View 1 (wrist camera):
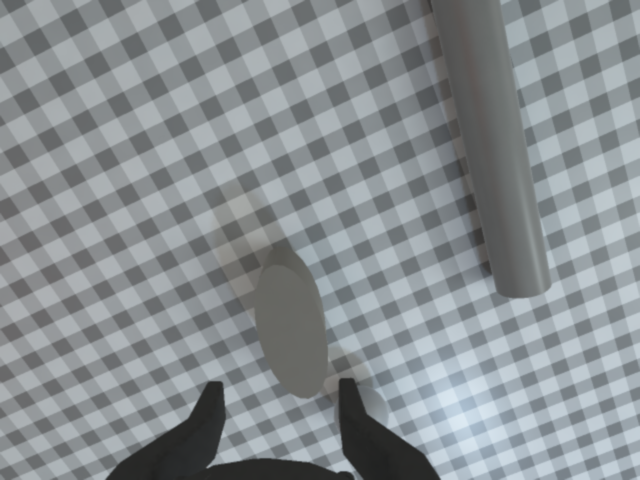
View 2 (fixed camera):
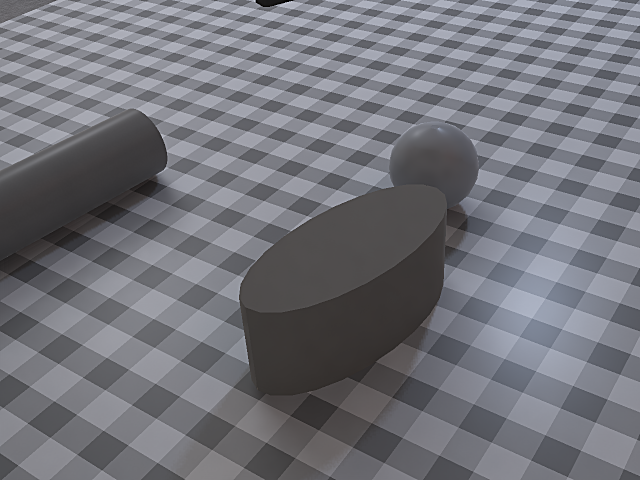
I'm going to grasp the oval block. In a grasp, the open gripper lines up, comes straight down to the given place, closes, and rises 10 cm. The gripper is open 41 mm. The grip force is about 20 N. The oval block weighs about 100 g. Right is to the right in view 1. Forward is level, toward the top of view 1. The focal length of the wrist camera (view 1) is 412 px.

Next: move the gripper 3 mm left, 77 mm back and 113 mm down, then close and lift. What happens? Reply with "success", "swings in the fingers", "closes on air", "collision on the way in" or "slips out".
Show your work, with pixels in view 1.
Open fingertips: [259, 391] and [320, 389]
Their height above the table: 23 mm
Way in: clear.
The fingers overlap it by 14 mm from their tips.
They meet a corner or a slope.
That's too steep for friction to hold.
Answer: slips out
